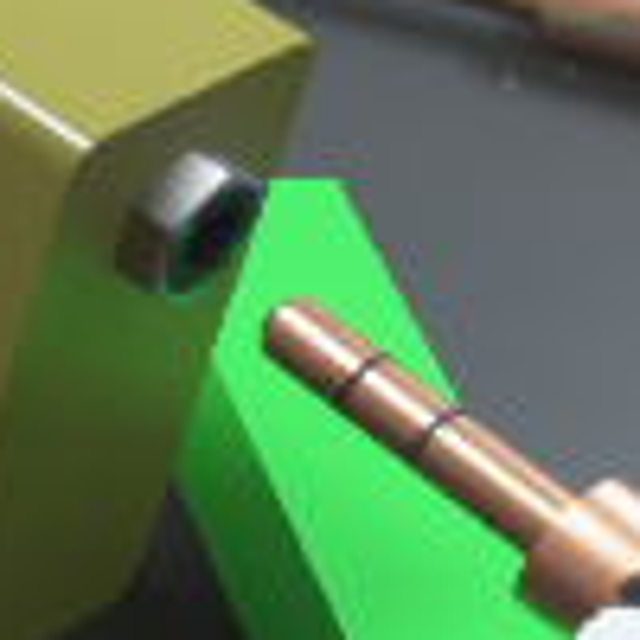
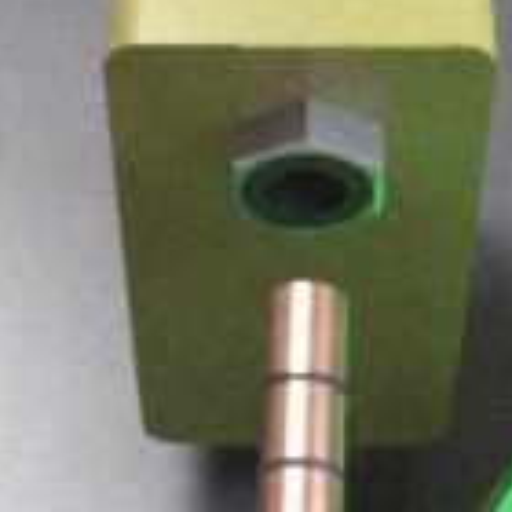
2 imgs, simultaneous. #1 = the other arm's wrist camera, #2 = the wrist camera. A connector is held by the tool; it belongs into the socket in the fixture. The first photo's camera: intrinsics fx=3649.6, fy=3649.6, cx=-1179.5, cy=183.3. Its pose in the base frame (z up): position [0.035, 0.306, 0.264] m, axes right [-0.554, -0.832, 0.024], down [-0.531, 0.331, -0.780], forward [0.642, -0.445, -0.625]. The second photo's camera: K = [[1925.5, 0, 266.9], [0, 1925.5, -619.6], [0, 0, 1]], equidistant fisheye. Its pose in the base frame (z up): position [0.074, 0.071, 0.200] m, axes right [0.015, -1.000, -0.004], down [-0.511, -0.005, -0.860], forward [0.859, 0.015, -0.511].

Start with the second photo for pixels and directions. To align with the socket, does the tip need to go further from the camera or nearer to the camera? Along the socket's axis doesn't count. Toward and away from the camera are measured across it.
nearer
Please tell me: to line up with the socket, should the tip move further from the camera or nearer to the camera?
nearer
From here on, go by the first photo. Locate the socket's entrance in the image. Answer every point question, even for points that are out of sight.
(210, 240)
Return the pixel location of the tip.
(277, 318)
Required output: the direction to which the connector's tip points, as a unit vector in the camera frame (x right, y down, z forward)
[-0.53, -0.57, 0.63]
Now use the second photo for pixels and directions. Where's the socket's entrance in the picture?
(306, 192)
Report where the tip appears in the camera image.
(307, 292)
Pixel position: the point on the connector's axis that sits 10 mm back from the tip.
(303, 399)
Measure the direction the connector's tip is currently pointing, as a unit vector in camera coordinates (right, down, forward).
[0.04, -0.54, 0.84]
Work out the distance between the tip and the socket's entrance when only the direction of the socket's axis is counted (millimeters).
8 mm
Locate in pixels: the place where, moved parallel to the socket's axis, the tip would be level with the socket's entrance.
(307, 212)
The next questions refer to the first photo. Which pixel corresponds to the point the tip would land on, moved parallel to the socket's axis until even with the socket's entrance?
(201, 267)
